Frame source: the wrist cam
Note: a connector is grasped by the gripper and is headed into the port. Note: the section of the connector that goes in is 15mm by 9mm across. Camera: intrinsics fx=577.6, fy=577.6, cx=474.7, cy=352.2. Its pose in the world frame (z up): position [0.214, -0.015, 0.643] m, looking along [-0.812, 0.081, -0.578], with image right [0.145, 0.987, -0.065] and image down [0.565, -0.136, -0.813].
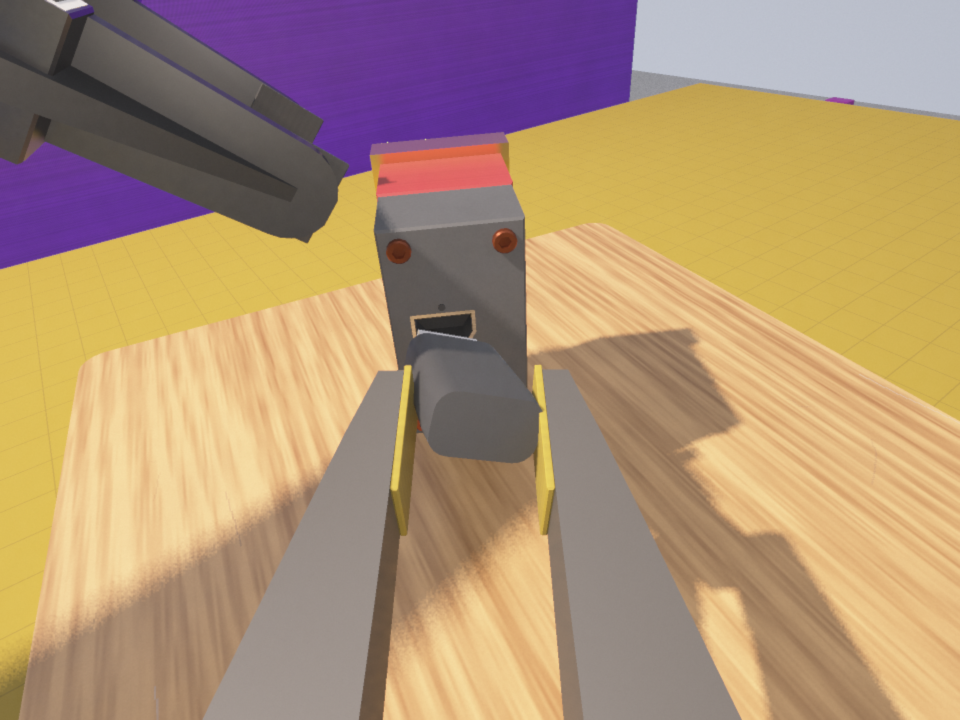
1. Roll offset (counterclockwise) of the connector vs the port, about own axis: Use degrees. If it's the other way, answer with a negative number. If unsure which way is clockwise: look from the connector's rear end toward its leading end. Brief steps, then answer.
Across its leading end, its midline runs from [414, 346] to [471, 355]
Matched to the port, that would run from [414, 356] to [472, 345]
So it's rolled about 20° clockwise
Final answer: -20
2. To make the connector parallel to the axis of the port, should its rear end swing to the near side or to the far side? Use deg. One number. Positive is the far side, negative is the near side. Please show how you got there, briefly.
Leading end at [443, 351]
30 mm back along its center line: [469, 397]
If it were straight, that would be at [450, 432]
The difference has a component of 29.0 px to the near side
At about 3.65 px/mm, that's 29.0 / 3.65 = 7.9 mm
Its rear end leans asin(7.9 / 30) = 15° that way, so its leading end points to the far side
Final answer: +15
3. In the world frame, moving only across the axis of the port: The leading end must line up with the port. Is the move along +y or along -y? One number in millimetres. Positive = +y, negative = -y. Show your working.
Move right ≈ 0.7 mm, along [0.05, 1.00, -0.03]
Move to the far side ≈ 4.0 mm, along [0.00, -0.03, -1.00]
y: 0.7 × 1.0 + 4.0 × -0.03 = 0.6 mm
Final answer: +0.6
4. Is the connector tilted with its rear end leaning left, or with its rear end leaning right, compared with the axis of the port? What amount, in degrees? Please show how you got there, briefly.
Leading end at [443, 351]
30 mm back along its center line: [469, 397]
If it were straight, that would be at [450, 432]
The difference has a component of 22.0 px right
At about 4.84 px/mm, that's 22.0 / 4.84 = 4.5 mm
Its rear end leans asin(4.5 / 30) = 9° that way, so its leading end points left
Final answer: right, 9°
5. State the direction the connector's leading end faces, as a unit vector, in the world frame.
[-0.96, -0.11, -0.26]
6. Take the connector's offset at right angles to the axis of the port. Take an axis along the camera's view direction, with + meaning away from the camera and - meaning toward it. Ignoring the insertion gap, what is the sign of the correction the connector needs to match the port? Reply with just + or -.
+
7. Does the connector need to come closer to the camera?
No.
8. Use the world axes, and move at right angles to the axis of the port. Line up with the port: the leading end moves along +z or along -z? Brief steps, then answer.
Move right ≈ 0.7 mm, along [0.05, 1.00, -0.03]
Move to the far side ≈ 4.0 mm, along [0.00, -0.03, -1.00]
z: 0.7 × -0.03 + 4.0 × -1.0 = -4.0 mm
Final answer: -z
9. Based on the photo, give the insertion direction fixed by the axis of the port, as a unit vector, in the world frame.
[-1.00, 0.05, 0.00]
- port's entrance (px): [444, 330]
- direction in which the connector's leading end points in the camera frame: [-0.23, -0.32, 0.92]
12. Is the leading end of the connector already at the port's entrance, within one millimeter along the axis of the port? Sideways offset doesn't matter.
no
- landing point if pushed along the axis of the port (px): [440, 318]
